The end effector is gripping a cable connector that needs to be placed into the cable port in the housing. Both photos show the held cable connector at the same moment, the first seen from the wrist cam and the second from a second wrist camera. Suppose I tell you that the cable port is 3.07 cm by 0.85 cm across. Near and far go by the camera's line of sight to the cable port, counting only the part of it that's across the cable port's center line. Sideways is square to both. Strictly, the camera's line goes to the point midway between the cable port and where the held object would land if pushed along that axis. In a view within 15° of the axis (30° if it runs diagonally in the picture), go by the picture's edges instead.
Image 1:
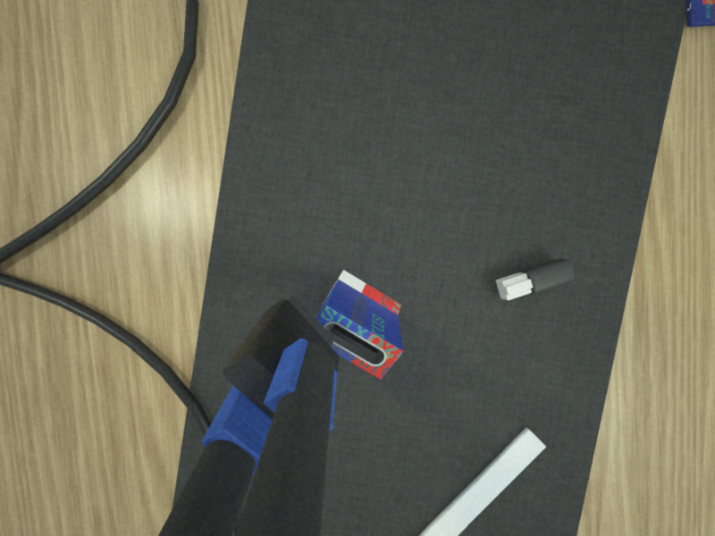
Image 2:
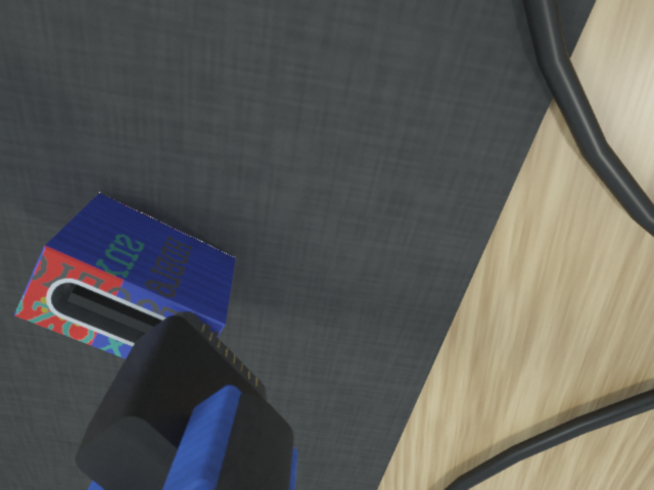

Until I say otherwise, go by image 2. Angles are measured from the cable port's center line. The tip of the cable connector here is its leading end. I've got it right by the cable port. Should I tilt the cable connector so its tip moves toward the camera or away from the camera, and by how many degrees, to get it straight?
Tip toward the camera, 4°

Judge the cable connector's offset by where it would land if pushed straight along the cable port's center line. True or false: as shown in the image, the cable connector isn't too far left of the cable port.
True

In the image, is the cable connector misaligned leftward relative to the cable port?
No

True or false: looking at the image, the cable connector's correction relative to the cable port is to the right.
False

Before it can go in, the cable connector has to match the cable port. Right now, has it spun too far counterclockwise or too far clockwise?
clockwise

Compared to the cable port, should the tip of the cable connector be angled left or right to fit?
Left.

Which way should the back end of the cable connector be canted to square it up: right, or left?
It should be canted right.

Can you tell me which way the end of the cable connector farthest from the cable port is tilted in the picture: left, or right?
Left

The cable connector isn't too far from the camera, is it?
Yes, it is.
